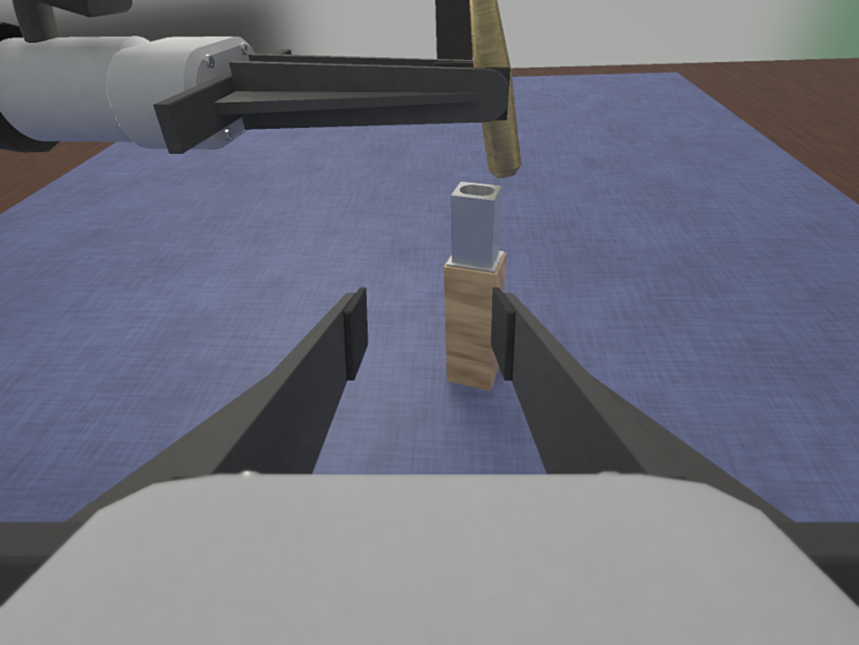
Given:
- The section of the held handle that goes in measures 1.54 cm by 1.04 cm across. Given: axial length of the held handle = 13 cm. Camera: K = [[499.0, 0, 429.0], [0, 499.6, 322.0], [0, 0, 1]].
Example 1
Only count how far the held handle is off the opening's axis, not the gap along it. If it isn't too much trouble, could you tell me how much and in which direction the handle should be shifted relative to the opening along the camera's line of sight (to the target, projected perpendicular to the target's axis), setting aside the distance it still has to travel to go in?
9 mm toward the camera
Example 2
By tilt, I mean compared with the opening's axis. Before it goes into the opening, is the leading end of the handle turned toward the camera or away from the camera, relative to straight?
toward
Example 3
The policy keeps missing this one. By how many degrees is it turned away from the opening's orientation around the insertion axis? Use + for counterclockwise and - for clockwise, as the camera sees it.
20°
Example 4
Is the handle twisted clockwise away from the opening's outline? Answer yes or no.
No
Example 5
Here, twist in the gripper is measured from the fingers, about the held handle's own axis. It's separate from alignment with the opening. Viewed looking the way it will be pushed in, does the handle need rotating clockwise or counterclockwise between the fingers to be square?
clockwise
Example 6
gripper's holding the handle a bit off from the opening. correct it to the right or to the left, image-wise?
to the left
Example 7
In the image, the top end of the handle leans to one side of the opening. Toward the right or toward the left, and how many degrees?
Toward the left, 10°
